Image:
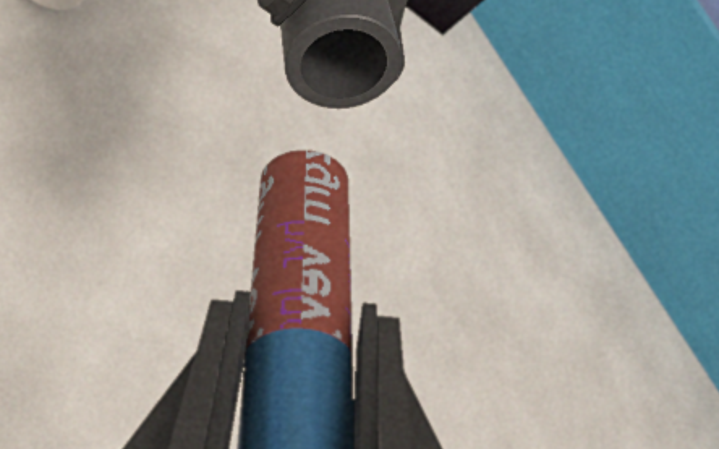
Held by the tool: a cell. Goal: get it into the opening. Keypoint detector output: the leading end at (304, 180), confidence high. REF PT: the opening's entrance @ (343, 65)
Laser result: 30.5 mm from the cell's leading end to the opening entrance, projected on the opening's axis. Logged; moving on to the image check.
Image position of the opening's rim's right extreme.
(387, 58)

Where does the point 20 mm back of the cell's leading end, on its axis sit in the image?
(301, 280)

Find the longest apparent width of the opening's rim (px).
87

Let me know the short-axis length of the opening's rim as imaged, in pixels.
68

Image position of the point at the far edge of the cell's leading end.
(310, 210)

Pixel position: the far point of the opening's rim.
(348, 97)

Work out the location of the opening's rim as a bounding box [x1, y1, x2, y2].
[300, 29, 386, 98]

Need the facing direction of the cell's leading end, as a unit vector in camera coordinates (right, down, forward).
[0.02, -0.62, 0.78]

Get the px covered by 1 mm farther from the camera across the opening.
4.1

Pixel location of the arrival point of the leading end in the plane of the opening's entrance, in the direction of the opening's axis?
(291, 65)

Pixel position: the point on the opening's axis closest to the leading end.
(365, 179)

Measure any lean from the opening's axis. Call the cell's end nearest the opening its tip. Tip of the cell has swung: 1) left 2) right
2

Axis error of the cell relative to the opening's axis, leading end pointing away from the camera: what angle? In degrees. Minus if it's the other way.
1

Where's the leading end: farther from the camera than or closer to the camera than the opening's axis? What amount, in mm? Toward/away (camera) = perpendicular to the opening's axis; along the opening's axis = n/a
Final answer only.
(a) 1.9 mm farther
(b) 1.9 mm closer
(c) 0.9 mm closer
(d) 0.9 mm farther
b
